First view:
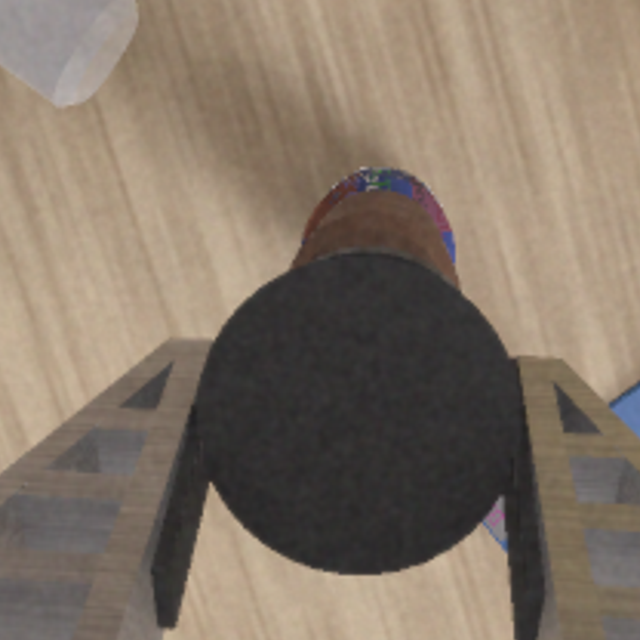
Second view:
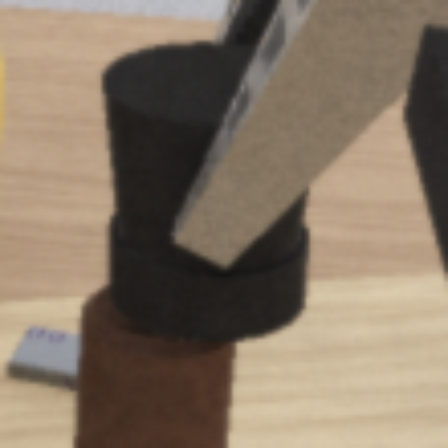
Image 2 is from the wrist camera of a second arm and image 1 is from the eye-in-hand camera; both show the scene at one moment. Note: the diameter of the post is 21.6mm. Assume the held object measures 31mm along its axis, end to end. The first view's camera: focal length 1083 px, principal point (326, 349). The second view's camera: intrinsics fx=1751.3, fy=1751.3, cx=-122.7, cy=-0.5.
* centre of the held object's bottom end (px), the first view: (369, 359)
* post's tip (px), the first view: (371, 304)
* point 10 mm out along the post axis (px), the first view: (369, 318)
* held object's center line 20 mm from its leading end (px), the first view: (362, 393)
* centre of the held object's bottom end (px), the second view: (205, 293)
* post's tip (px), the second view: (159, 306)
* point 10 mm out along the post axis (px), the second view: (163, 241)
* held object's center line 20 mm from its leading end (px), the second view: (210, 160)
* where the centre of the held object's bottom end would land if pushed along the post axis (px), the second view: (204, 310)
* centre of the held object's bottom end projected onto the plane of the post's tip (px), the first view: (369, 354)
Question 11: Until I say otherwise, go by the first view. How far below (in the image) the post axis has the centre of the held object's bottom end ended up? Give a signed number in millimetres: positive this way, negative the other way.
6.1
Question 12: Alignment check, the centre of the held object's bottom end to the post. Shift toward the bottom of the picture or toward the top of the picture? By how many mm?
6.1 mm up
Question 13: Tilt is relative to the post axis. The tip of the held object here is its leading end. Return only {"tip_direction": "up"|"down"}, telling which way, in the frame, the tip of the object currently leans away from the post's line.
{"tip_direction": "down"}
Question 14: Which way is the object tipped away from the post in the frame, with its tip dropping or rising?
dropping
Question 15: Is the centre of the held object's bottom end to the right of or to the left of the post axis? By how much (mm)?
0.2 mm left
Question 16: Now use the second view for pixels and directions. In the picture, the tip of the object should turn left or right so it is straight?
left
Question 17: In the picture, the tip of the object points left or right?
right
